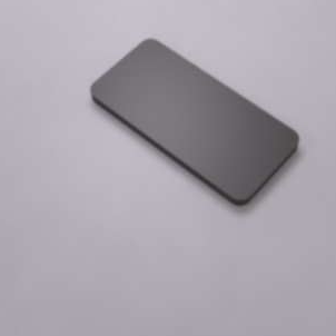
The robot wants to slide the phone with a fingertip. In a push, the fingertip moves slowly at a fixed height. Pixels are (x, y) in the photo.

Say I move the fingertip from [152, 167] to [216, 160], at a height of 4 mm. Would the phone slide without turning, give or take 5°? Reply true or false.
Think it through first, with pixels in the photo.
In the photo, it goes mostly right.
The center of mass is at [191, 116].
The push's line passes below the center of mass.
Pushing right, below the center of mass, turns it counterclockwise.
Answer: false
